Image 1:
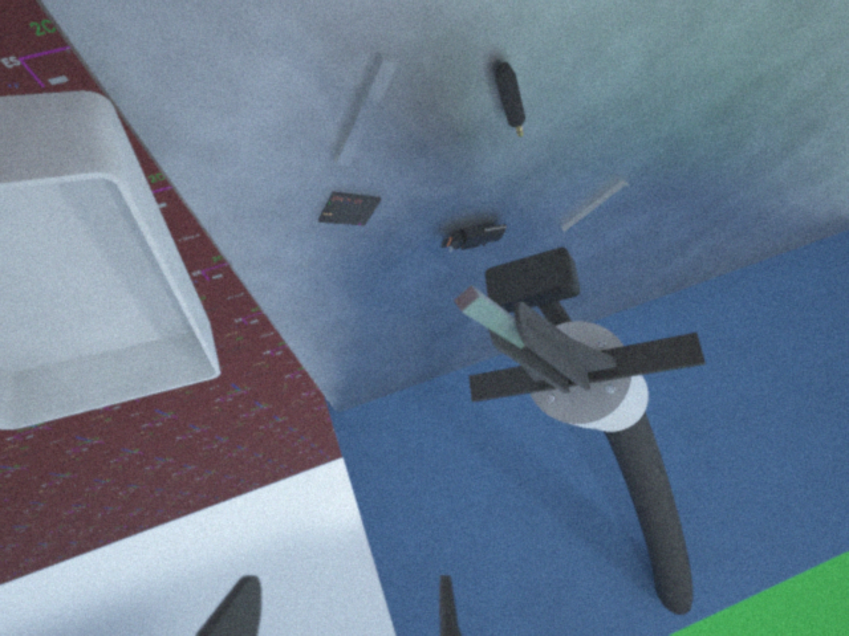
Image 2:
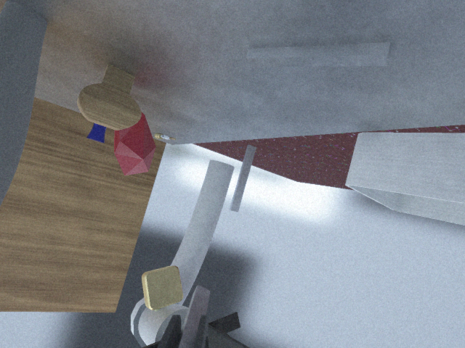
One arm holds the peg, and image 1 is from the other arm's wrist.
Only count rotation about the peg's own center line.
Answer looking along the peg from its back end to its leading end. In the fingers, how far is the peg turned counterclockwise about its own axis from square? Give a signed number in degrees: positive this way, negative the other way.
-28

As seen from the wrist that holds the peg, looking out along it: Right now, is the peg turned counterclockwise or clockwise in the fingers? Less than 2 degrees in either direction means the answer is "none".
Clockwise
